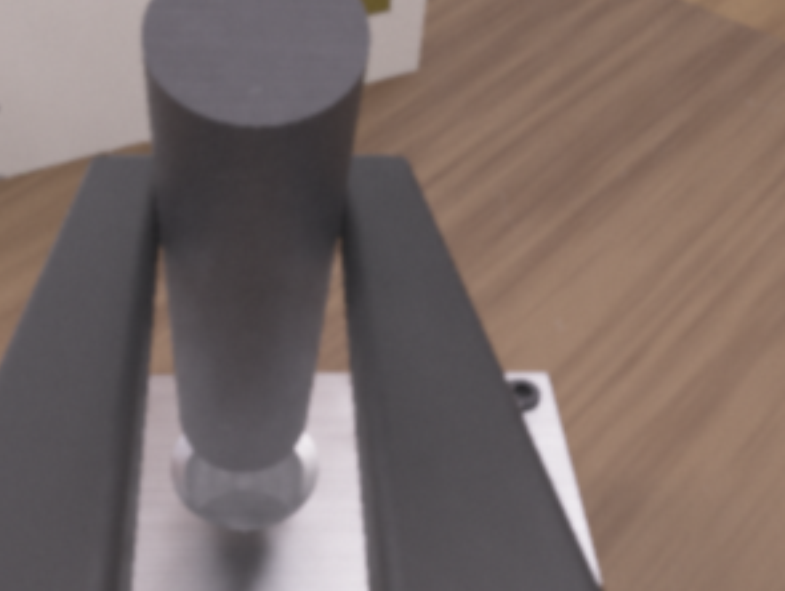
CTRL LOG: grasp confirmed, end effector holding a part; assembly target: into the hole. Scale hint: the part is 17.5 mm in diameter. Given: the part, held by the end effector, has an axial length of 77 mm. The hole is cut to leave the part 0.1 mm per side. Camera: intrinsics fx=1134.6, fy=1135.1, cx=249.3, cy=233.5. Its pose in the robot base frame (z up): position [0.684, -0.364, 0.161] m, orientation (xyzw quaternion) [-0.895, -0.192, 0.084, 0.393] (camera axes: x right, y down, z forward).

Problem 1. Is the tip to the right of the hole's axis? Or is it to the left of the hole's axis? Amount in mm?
0 mm
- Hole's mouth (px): (244, 465)
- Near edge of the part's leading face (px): (243, 473)

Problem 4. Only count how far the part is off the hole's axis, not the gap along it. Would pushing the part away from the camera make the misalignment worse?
No
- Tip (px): (243, 410)
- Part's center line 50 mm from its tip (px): (249, 215)

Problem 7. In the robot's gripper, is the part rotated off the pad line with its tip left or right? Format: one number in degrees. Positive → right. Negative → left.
-1

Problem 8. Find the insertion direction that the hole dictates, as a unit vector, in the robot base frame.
[0.00, 0.00, -1.00]
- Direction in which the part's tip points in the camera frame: [-0.02, 0.51, 0.86]
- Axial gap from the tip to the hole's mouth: 16 mm
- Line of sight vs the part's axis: 22°

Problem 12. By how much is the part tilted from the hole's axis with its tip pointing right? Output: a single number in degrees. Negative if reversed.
-1

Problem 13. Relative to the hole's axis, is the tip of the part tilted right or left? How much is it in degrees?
Left, 1°
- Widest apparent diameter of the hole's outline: 122 px
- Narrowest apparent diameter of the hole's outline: 100 px

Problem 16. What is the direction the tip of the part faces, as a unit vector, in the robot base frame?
[-0.14, 0.26, -0.96]
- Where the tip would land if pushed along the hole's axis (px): (243, 478)

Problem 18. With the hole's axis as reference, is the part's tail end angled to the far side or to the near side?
Near side

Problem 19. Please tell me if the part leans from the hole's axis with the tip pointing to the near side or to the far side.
Far side
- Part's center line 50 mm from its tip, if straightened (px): (241, 106)
